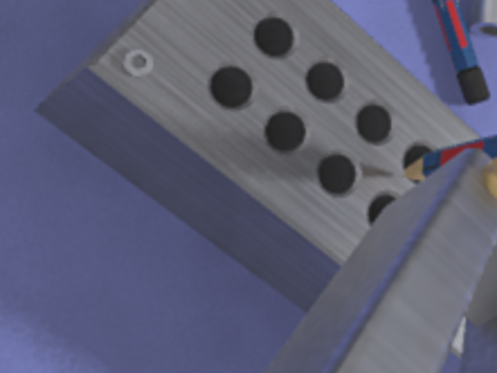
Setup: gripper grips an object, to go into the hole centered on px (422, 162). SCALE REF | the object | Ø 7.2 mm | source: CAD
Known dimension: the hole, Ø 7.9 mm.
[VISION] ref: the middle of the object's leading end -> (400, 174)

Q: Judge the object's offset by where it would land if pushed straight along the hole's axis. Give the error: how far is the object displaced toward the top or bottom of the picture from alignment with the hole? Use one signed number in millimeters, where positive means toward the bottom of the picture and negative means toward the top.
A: +1.4 mm

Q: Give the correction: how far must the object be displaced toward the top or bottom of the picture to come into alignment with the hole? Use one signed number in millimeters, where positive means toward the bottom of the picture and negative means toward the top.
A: -1.4 mm

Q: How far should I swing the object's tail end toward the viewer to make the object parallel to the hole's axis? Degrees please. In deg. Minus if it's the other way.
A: +3

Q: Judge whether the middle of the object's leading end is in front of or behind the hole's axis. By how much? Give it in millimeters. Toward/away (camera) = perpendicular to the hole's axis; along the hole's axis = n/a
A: 6.0 mm in front

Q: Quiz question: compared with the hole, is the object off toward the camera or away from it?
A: Toward it
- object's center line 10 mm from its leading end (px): (427, 169)
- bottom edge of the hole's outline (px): (426, 181)
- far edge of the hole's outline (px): (438, 159)
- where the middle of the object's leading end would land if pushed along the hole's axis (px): (398, 175)
